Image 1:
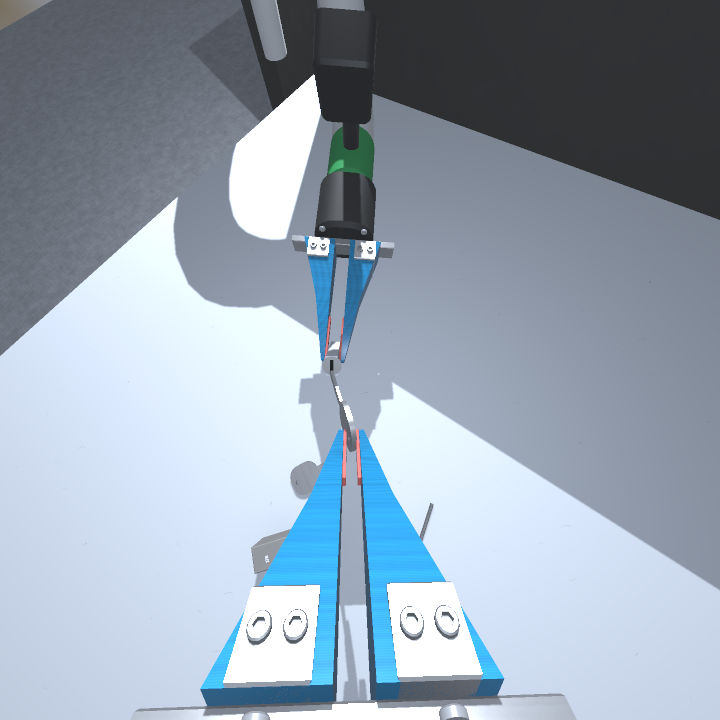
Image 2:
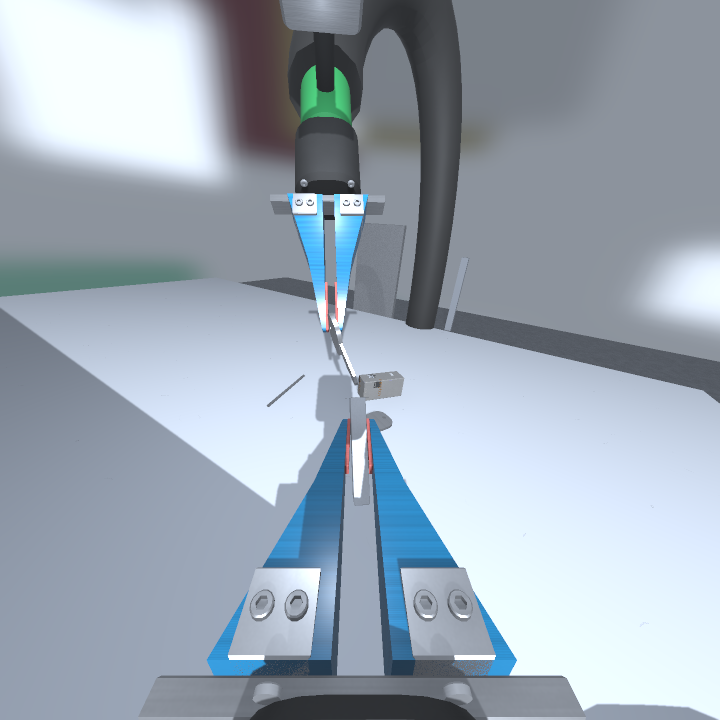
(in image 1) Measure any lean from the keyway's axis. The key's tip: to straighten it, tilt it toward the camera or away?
Away, by 27°.
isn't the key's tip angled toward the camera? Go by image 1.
yes
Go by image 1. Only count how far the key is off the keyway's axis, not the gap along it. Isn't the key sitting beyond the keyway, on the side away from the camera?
Yes
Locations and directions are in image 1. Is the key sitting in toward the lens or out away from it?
out
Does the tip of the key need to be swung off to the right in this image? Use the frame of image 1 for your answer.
Yes.
